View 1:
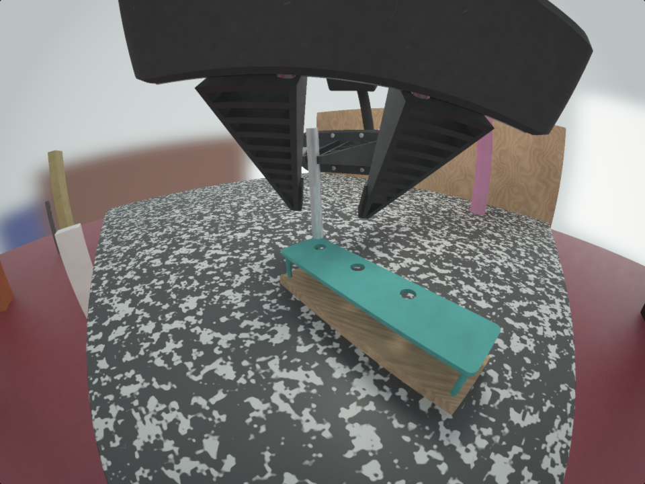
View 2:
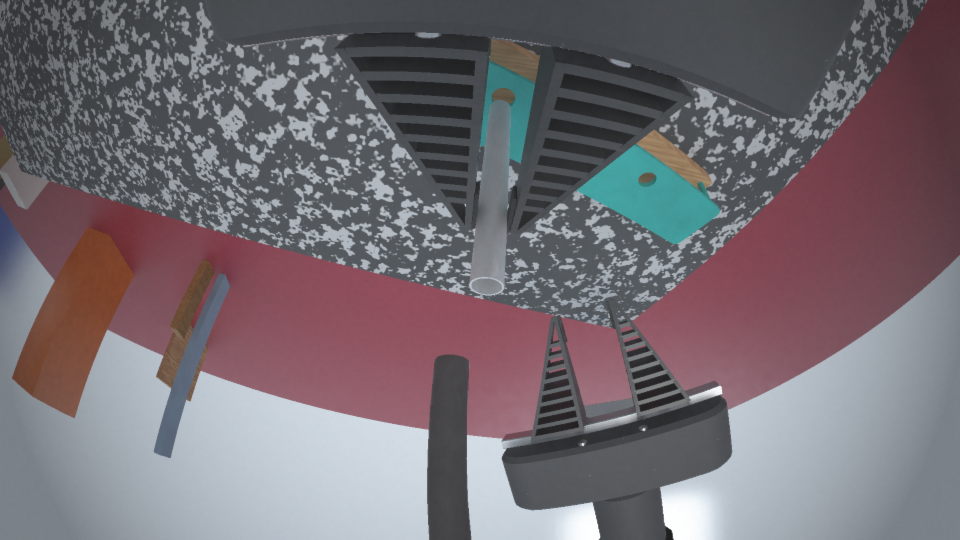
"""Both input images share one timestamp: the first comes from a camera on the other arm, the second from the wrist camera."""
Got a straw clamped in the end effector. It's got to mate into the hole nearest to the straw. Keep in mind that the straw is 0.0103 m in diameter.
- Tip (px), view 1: (317, 236)
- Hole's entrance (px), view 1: (319, 246)
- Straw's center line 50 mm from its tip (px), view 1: (314, 184)
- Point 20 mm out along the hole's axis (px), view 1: (318, 227)
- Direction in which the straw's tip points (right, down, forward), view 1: [0.04, 0.90, 0.43]
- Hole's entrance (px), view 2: (503, 98)
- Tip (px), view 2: (500, 109)
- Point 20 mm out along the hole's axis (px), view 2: (502, 118)
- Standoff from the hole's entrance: 10.8 mm
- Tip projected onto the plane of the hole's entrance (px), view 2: (500, 98)
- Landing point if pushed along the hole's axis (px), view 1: (318, 246)
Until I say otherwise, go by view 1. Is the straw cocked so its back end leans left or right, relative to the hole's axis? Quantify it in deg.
0.0 degrees
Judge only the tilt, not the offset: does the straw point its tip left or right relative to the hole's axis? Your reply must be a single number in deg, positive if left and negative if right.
0.0
